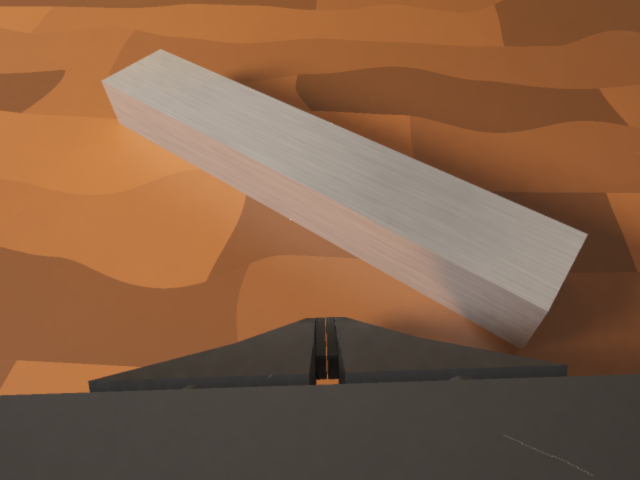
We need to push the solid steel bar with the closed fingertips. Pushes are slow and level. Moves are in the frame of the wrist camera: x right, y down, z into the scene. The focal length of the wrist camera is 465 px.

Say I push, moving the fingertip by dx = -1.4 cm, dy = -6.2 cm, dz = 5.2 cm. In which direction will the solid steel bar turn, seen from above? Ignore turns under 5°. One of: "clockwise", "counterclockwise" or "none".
none
